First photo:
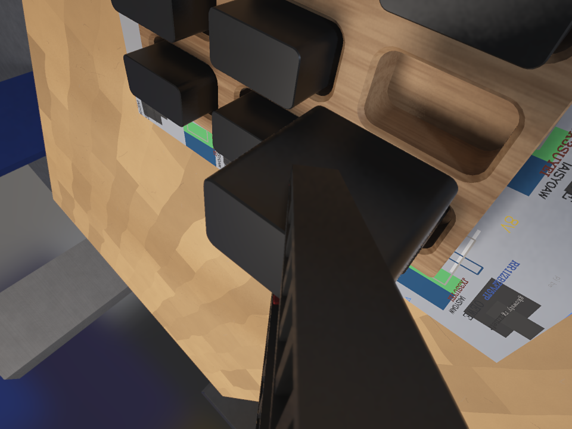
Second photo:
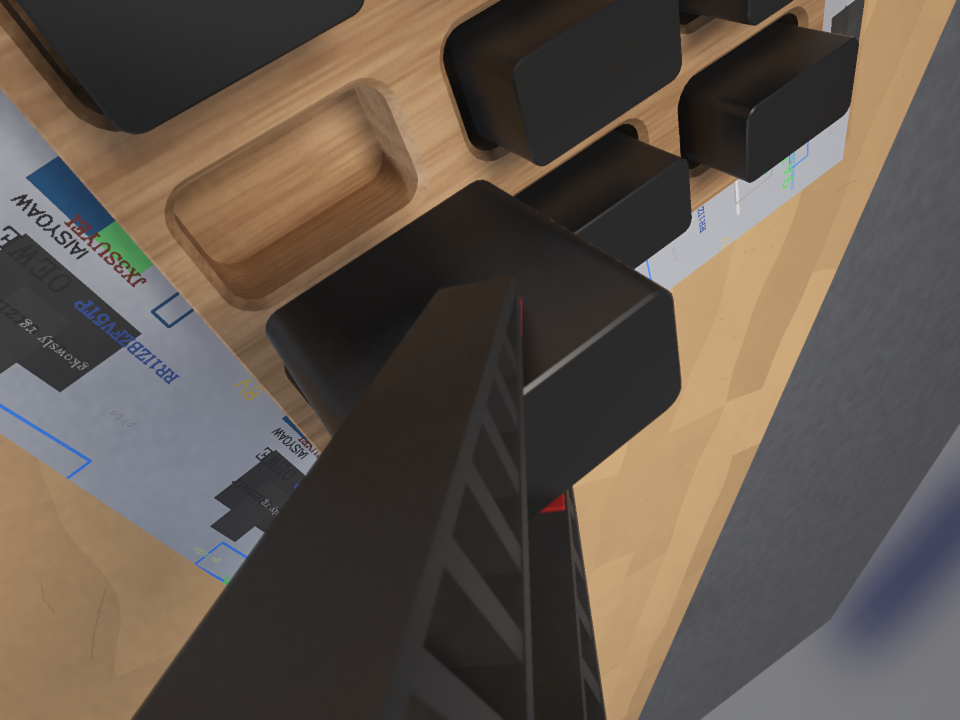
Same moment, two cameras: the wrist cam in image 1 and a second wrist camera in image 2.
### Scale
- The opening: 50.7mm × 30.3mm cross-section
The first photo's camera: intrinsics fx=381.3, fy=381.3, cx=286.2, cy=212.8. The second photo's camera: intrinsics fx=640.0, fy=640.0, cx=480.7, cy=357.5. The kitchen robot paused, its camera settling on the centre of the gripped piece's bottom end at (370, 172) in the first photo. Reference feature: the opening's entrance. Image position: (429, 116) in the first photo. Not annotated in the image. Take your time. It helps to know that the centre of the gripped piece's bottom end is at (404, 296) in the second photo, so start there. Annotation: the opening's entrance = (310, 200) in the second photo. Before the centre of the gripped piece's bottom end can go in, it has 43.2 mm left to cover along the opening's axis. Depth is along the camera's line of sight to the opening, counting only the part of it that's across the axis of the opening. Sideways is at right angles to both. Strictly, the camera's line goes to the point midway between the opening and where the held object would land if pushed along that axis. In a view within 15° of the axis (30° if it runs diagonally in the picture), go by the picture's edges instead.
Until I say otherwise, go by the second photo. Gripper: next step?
It's lined up and straight, so slide it straight in.

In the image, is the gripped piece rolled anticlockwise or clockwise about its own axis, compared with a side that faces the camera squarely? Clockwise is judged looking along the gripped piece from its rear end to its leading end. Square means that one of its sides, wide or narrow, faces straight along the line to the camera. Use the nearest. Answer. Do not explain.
clockwise
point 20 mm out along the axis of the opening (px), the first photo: (404, 141)
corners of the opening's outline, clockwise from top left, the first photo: (381, 46), (526, 112), (476, 184), (357, 119)
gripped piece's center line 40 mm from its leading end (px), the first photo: (280, 259)
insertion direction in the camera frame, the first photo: [0.62, -0.54, 0.56]
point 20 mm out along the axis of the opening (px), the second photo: (347, 235)
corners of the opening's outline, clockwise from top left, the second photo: (160, 205), (379, 76), (429, 196), (247, 314)
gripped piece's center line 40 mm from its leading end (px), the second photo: (543, 433)
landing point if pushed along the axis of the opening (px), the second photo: (314, 208)
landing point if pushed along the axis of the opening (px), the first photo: (432, 112)

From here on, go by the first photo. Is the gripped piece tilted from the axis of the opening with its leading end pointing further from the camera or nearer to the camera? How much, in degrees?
0°
